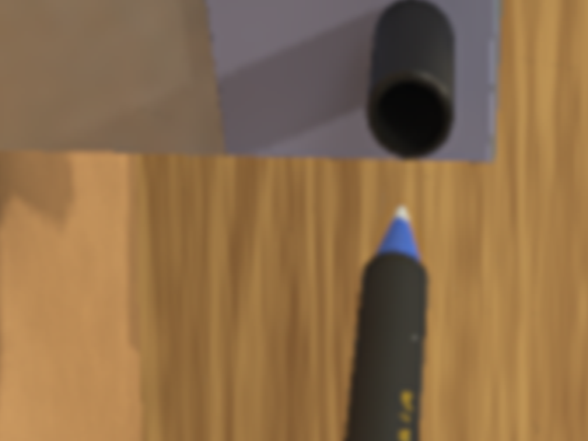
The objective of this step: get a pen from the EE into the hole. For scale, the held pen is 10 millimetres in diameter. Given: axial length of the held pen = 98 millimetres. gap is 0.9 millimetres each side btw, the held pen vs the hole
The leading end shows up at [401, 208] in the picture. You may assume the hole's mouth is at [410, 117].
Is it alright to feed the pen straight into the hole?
Not yet. Tilt the pen's tail end 6.6 degrees nearer to the camera, pivoting on its leading end. Move the pen 1.5 mm nearer to the camera. Then push it straight in.
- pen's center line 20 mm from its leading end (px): [394, 295]
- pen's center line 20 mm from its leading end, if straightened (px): [397, 281]
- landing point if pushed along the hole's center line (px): [406, 125]
